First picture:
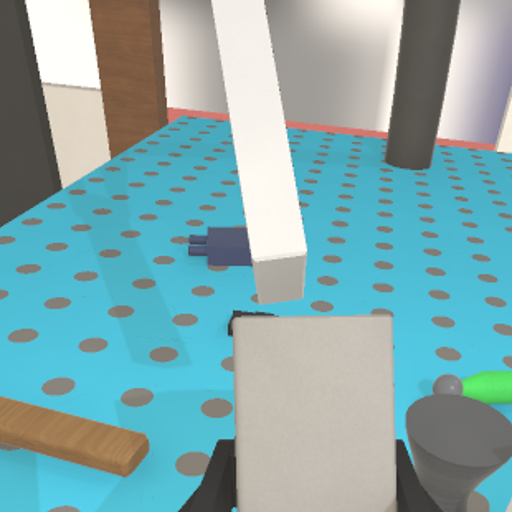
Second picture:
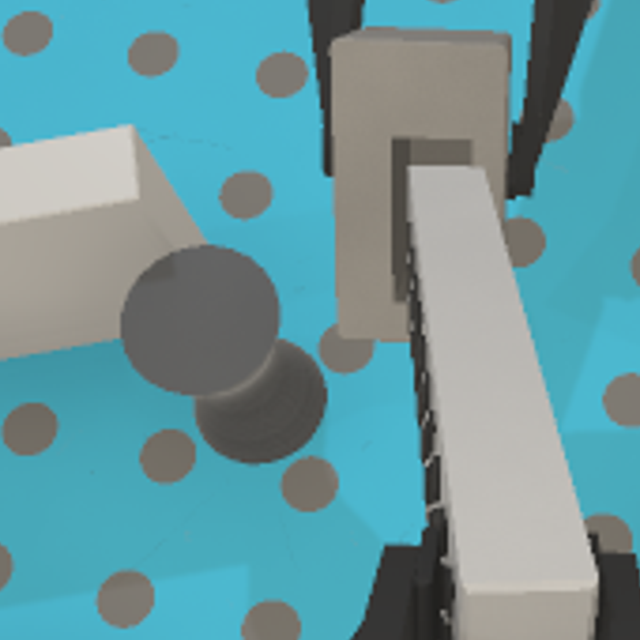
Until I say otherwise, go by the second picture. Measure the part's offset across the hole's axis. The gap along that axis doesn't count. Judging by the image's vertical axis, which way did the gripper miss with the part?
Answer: Down
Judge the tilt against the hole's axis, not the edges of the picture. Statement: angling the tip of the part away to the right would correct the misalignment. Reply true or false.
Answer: true
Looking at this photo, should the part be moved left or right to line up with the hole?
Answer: It should be moved left.
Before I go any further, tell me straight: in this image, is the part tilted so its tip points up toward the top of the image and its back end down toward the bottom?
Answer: Yes
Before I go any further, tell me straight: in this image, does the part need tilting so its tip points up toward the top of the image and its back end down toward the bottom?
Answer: No
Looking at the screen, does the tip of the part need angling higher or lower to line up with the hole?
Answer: Lower
